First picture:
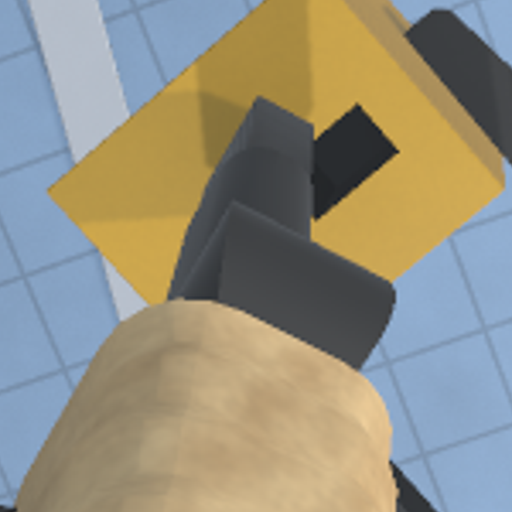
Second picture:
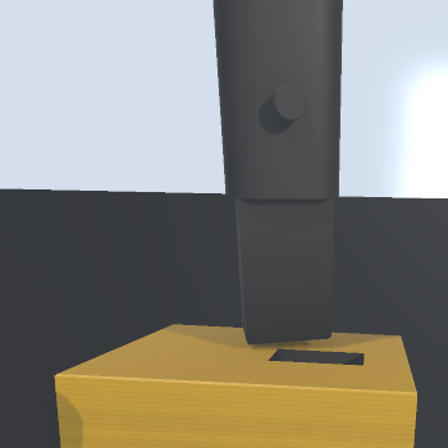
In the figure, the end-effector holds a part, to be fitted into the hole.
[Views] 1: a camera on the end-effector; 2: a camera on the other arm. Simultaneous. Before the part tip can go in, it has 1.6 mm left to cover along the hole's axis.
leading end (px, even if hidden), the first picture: [259, 154]
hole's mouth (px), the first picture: [336, 162]
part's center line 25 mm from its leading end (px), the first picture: [243, 247]
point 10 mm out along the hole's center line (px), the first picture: [324, 181]
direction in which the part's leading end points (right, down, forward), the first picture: [-0.09, -0.31, 0.95]
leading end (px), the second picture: [286, 333]
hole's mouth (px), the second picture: [318, 356]
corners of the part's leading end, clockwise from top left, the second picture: [244, 328], [319, 323], [329, 338], [248, 344]
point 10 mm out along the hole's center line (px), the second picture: [320, 277]
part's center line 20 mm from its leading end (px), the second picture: [282, 180]
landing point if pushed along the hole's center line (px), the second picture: [286, 345]
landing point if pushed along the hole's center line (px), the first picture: [262, 151]

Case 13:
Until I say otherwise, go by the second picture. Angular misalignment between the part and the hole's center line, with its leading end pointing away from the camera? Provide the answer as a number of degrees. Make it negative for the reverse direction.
10.5

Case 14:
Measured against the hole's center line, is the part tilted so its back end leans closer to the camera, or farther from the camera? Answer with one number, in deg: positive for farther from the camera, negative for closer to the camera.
-10.5

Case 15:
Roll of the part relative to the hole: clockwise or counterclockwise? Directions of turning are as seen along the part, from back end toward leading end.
counterclockwise

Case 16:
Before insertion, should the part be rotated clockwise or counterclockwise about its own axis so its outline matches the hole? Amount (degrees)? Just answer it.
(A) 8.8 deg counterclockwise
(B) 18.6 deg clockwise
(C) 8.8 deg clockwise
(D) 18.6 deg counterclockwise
B

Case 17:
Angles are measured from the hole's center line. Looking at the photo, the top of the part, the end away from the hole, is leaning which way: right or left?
left

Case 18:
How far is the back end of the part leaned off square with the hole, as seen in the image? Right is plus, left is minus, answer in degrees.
-1.6°

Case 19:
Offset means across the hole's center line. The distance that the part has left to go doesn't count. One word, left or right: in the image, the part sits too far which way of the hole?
left

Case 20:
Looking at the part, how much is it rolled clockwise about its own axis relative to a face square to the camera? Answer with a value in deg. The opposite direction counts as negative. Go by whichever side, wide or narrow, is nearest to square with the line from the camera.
-8.6

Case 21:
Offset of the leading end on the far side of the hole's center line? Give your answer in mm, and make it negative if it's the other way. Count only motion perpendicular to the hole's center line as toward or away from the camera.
6

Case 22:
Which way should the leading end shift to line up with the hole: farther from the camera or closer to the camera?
closer

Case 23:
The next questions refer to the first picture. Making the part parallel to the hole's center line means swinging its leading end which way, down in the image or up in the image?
down

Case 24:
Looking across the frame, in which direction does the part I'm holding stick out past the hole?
To the left.
